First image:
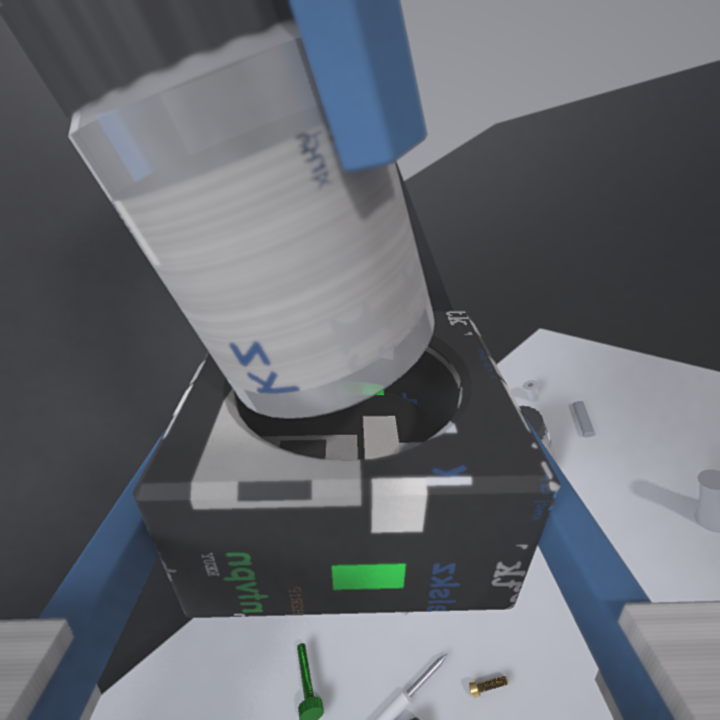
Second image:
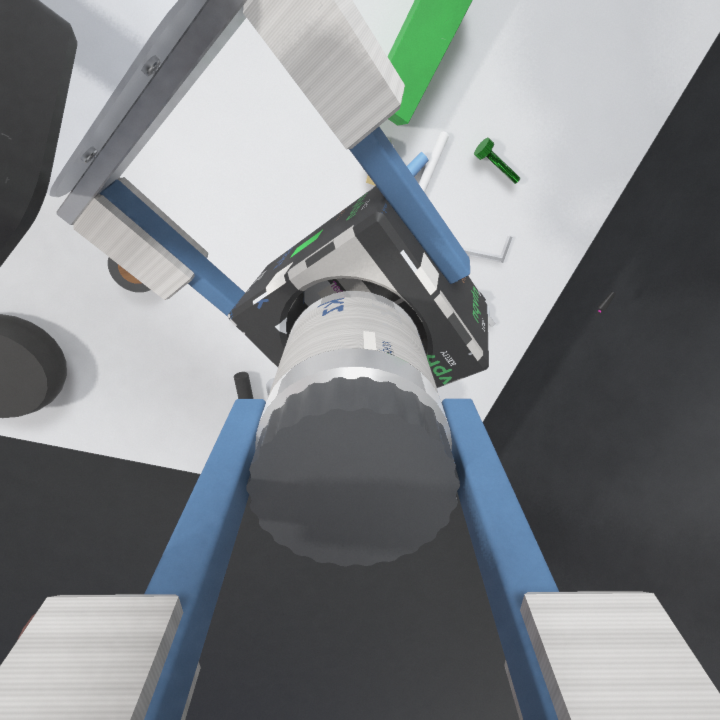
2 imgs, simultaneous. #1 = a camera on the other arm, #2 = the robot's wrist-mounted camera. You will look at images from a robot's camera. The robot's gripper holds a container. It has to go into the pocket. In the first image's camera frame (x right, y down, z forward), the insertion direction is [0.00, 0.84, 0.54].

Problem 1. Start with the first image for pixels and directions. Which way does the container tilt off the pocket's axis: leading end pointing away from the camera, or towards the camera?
away
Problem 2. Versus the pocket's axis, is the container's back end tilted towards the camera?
yes
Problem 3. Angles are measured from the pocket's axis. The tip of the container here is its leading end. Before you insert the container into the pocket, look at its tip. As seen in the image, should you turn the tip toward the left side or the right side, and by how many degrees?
The left side, 18 degrees
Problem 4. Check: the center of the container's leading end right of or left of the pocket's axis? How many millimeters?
left, 3 mm
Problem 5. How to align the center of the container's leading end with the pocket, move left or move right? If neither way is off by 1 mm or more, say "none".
right
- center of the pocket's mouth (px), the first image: (348, 371)
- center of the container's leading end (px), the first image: (334, 348)
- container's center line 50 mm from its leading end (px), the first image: (230, 109)
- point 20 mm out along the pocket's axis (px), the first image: (346, 294)
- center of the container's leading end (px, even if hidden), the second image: (354, 352)
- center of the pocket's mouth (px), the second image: (353, 345)
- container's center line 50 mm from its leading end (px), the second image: (353, 441)
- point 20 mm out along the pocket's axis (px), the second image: (340, 382)
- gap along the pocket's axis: 7 mm
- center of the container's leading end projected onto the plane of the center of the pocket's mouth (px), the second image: (358, 341)
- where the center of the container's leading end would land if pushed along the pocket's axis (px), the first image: (335, 373)
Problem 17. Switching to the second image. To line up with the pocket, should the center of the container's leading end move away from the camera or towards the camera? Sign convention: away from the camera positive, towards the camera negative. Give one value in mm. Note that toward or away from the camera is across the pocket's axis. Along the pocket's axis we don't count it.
3
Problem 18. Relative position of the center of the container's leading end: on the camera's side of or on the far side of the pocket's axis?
camera's side
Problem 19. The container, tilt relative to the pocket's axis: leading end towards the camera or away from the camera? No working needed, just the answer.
away
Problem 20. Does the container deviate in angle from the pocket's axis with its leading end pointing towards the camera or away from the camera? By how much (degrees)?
away, 16°
